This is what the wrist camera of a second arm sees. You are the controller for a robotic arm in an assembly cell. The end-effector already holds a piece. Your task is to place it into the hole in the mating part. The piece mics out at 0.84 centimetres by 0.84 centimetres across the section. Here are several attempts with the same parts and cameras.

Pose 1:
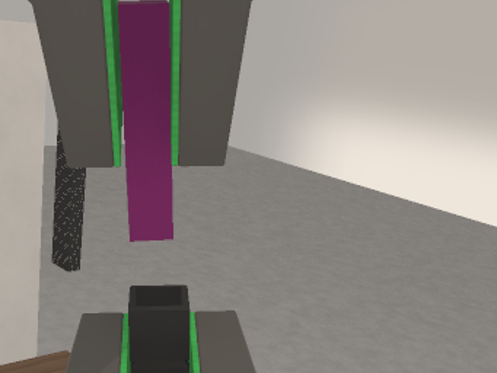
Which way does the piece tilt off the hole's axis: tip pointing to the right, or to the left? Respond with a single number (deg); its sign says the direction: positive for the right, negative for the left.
1

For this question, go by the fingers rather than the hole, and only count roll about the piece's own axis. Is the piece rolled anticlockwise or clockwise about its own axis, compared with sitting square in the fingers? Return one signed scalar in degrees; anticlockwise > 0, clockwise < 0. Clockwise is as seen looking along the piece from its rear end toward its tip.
3

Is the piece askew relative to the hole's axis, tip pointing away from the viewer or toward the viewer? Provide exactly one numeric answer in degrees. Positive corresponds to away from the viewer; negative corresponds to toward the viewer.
2

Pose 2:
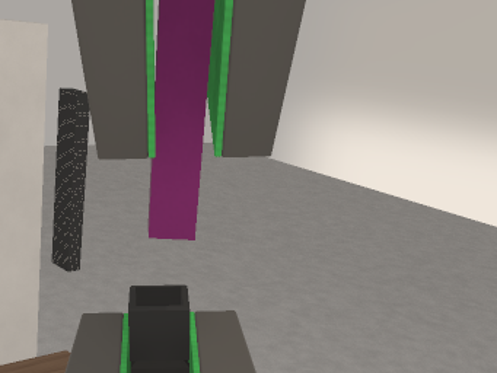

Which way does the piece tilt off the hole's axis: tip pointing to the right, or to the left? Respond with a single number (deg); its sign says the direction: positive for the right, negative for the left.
-4

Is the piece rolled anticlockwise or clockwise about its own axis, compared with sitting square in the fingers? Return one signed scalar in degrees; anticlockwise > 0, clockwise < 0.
0

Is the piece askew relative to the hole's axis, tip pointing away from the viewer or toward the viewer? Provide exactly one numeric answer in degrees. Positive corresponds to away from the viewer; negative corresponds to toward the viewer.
0

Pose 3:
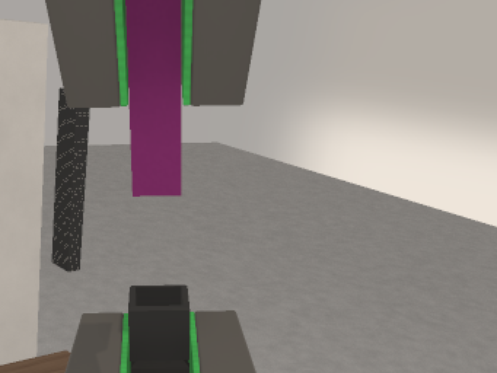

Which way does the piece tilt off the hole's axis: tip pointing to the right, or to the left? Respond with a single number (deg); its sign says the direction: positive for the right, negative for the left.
0

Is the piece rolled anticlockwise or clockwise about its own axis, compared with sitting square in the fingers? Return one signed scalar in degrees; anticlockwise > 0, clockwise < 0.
0

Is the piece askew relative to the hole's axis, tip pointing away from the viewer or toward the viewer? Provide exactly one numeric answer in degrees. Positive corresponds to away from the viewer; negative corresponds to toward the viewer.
0
